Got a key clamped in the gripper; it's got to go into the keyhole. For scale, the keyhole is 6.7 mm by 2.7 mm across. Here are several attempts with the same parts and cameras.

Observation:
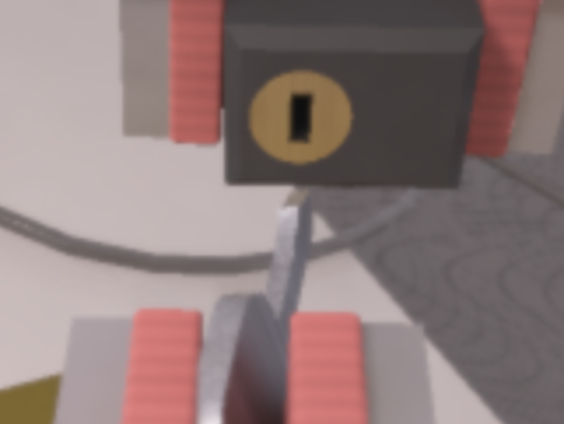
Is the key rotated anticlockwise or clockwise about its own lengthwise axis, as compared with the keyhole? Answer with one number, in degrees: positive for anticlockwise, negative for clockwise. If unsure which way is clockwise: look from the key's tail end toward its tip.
+16

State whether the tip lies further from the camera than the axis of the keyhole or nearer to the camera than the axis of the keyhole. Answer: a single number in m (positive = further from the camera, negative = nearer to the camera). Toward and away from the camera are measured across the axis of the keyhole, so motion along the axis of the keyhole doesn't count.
+0.0043

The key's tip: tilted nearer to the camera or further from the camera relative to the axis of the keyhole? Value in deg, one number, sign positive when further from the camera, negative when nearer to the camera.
-9
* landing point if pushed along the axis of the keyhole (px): (299, 149)

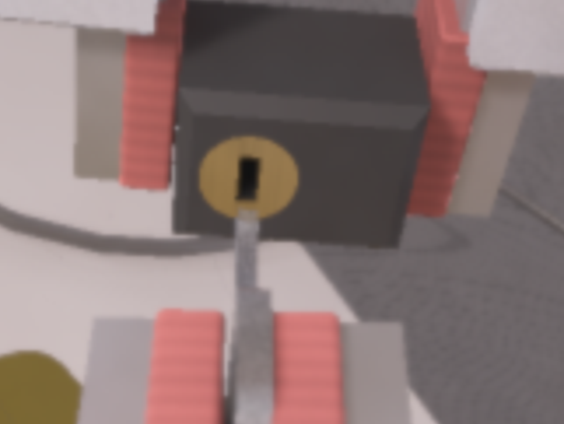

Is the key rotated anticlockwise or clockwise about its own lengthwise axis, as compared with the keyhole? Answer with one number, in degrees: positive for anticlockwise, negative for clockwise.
0

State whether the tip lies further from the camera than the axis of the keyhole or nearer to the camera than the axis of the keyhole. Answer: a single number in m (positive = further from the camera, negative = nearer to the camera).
+0.0001

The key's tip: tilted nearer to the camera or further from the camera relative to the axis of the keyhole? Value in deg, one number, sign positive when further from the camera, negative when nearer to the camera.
0
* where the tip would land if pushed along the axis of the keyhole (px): (247, 179)

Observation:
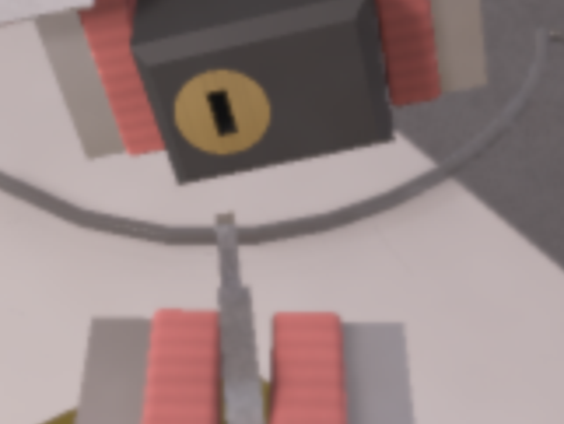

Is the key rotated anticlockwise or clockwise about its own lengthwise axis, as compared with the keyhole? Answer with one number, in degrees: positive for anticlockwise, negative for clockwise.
-12

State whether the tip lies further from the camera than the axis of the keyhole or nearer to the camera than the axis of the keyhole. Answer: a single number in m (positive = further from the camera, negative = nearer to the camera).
+0.0027

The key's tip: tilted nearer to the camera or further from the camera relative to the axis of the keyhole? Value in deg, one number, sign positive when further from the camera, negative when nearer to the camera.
+1
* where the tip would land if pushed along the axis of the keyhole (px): (228, 131)

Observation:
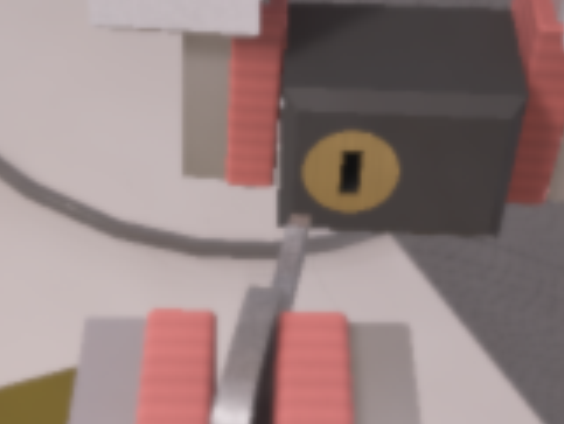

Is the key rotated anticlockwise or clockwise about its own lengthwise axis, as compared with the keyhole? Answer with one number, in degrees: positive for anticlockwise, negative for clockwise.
0

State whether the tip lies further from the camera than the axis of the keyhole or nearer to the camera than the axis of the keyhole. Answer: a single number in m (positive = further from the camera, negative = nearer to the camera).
-0.0025

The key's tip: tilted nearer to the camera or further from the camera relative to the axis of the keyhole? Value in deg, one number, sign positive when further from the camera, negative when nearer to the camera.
+1
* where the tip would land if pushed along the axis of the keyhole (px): (303, 156)

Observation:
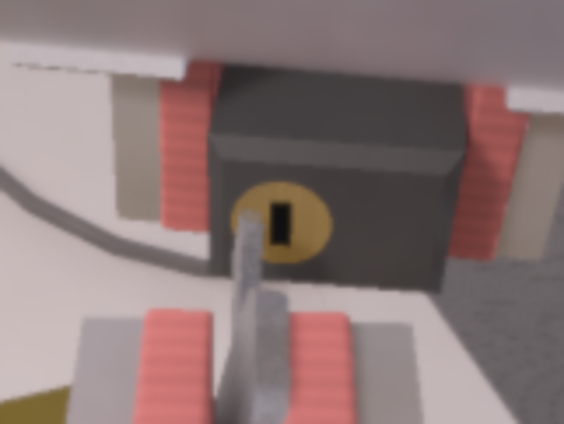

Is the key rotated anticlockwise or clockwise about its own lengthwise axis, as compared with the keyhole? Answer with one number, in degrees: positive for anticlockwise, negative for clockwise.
-12

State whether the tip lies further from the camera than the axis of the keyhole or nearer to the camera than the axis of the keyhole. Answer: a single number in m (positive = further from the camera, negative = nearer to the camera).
-0.0022
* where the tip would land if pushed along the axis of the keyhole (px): (251, 204)

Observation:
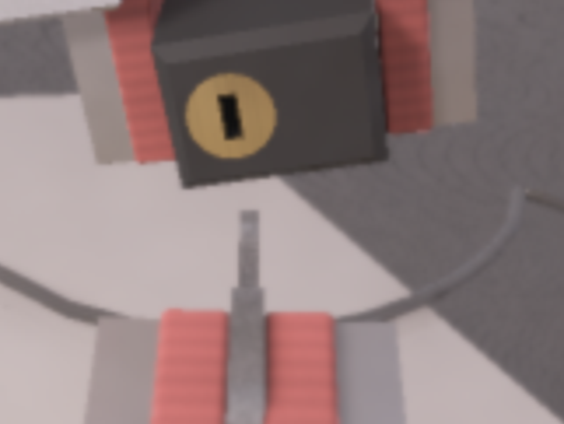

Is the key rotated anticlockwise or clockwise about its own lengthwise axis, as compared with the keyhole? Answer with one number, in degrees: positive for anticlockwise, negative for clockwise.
-11

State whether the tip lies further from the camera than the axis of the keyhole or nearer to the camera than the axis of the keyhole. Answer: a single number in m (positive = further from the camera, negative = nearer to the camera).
-0.0003

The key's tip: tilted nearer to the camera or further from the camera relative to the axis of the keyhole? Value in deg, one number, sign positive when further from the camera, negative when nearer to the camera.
-8
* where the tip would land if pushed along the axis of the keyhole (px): (258, 117)

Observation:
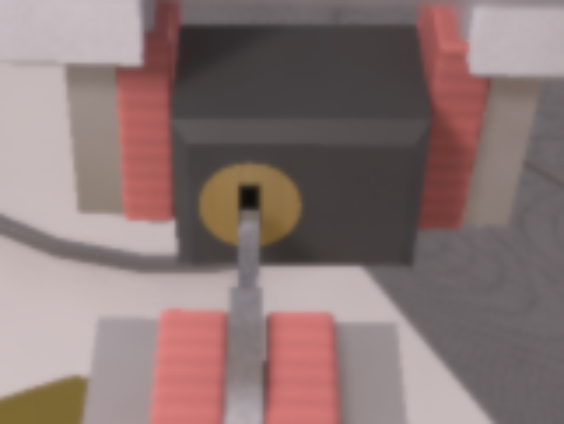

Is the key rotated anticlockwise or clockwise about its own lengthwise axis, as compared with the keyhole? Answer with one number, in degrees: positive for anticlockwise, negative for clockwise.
0

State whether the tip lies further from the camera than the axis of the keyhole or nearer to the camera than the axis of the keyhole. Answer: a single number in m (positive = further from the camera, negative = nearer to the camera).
+0.0002

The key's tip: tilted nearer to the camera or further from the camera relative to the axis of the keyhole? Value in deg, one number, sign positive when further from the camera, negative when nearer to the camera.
0
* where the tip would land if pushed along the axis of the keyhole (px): (249, 207)

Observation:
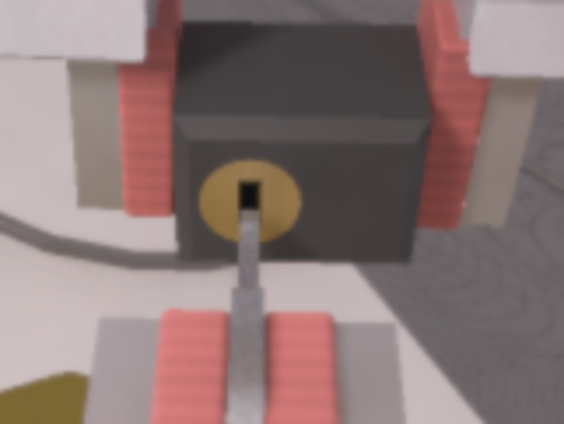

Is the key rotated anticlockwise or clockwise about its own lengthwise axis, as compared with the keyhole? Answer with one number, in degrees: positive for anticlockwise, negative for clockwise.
0

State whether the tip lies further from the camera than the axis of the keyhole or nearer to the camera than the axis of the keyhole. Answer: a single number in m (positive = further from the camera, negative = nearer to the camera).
0.0000

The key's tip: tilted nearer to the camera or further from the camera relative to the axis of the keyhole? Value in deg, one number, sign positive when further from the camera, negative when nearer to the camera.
0
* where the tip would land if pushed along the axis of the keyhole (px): (249, 202)
